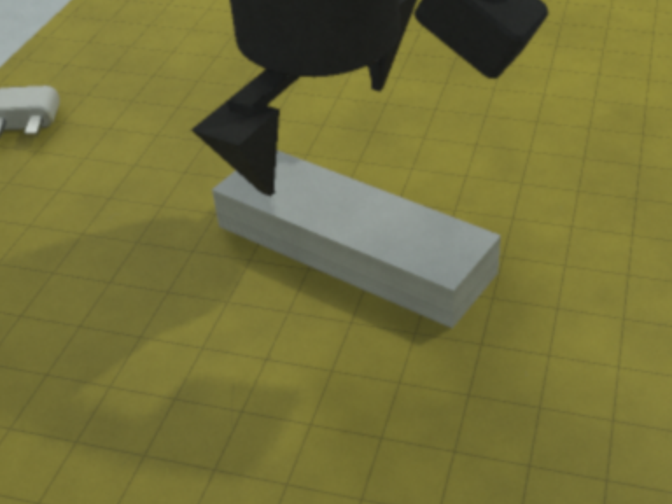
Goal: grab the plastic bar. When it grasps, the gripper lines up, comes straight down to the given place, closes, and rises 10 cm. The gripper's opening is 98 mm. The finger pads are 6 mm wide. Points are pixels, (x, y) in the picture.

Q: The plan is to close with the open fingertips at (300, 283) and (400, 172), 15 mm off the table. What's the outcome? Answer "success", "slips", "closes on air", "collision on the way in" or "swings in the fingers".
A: success
